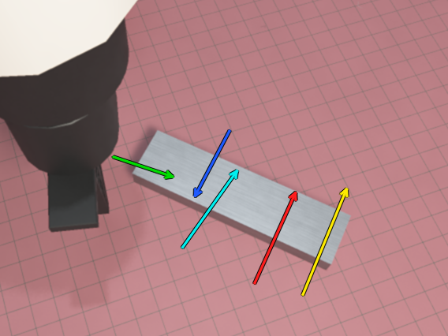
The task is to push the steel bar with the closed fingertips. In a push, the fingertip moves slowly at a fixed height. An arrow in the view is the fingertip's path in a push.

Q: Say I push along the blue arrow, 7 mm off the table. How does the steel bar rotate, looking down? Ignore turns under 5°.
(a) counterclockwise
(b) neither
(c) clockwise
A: a
